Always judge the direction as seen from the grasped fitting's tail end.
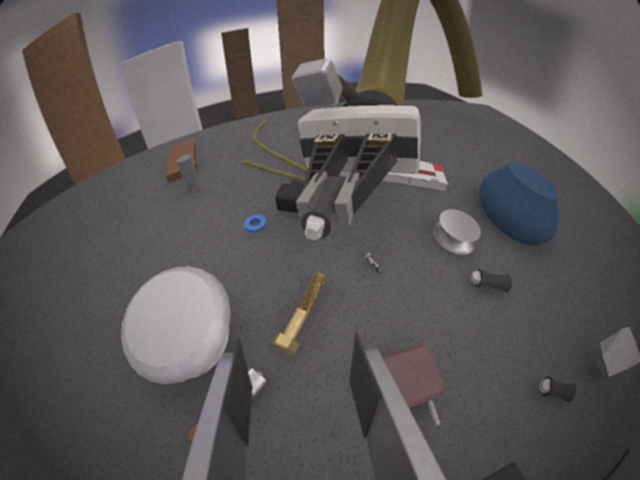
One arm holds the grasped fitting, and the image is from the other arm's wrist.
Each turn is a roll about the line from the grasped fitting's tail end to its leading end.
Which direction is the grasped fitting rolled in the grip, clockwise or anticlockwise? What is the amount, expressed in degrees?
Anticlockwise, 19°

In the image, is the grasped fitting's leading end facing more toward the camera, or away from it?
Toward

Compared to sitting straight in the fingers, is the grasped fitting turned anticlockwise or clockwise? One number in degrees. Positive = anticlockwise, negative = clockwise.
+19
